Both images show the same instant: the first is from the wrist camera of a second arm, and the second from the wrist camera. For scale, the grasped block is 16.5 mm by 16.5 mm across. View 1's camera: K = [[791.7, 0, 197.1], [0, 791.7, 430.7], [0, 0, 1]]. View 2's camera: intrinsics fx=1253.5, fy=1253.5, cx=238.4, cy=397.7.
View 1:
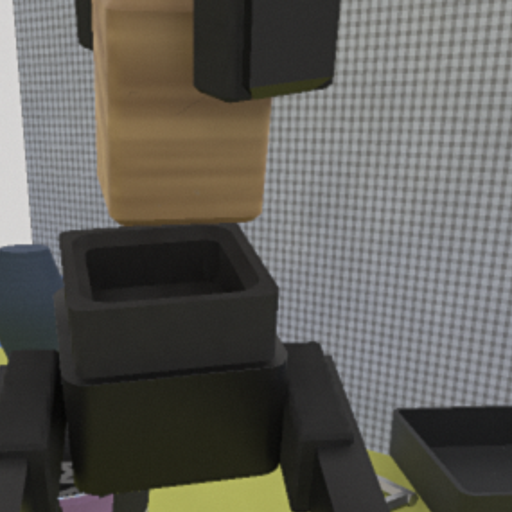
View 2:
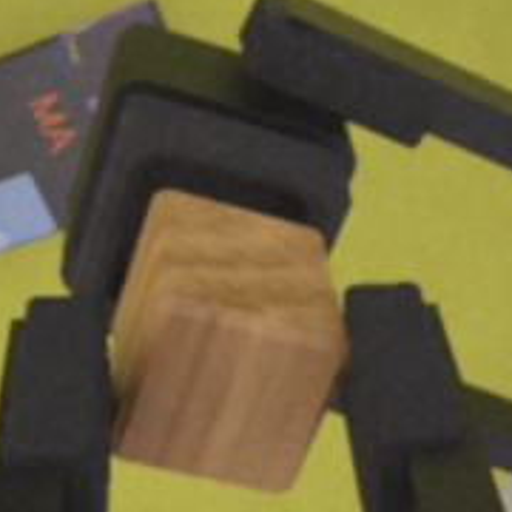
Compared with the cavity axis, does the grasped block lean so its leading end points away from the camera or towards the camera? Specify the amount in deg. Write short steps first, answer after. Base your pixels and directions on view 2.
Leading end at (215, 281)
20 mm back along its center line: (227, 398)
If it were straight, that would be at (224, 406)
The difference has a component of 7.7 px towards the camera
At about 9.77 px/mm, that's 7.7 / 9.77 = 0.8 mm
Its rear end leans asin(0.8 / 20) = 2° that way, so its leading end points away from the camera
So: Away, 2°

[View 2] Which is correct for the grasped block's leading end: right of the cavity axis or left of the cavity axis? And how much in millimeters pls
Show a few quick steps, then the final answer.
Leading end at (215, 281), cavity at (207, 260)
Gap along the axis ≈ 7.0 mm
Pushed straight in, it lands at (213, 244)
Its miss has a component of 6.8 px right
Scale that way ≈ 10.0 px/mm
Offset = 6.8 / 10.0 = 0.7 mm
So: Right, 0.7 mm

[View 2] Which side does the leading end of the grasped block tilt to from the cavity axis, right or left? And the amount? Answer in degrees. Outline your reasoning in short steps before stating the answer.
Leading end at (215, 281)
20 mm back along its center line: (227, 398)
If it were straight, that would be at (224, 406)
The difference has a component of 3.8 px right
At about 12.18 px/mm, that's 3.8 / 12.18 = 0.3 mm
Its rear end leans asin(0.3 / 20) = 1° that way, so its leading end points left
So: Left, 1°

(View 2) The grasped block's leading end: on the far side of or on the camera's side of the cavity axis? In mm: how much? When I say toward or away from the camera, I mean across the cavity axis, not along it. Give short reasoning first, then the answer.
View 2: leading end at (215, 281), cavity at (207, 260)
View 1: leading end at (175, 201), cavity at (161, 260)
Let g be the gap along the axis, d the offset away from view 2's camera, and s the offset to the right in view 2
s ≈ 0.7 mm
In view 2 it looks 2.0 mm out along the axis: 0.5 g + 0.86 d = 2.0
In view 1 it looks 6.5 mm out along the axis: 0.92 g - 0.19 d - 0.34 s = 6.5
Solving: g = 7.0 mm, d = -1.7 mm
So: Camera's side, 1.7 mm

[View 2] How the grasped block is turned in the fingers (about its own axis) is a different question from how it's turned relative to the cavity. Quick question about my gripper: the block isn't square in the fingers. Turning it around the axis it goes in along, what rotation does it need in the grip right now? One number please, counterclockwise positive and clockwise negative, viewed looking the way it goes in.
19°

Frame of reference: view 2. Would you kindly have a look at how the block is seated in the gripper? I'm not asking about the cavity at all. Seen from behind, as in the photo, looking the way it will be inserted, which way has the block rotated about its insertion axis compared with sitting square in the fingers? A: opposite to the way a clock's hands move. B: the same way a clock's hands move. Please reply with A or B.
B

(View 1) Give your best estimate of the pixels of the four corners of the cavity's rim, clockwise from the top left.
(82, 237), (217, 228), (250, 285), (93, 298)

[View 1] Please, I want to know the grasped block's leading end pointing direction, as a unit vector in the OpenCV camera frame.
[-0.04, 0.82, 0.57]

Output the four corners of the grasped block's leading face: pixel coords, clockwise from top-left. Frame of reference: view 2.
(163, 193), (313, 234), (262, 361), (121, 325)

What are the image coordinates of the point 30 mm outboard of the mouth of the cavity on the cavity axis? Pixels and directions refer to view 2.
(218, 446)

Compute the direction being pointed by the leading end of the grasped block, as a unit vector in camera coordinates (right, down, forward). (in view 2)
[-0.06, -0.56, 0.83]

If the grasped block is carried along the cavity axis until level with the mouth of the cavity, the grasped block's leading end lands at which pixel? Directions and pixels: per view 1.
(176, 258)

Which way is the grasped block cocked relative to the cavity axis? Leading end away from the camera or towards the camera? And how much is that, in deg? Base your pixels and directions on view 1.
0°
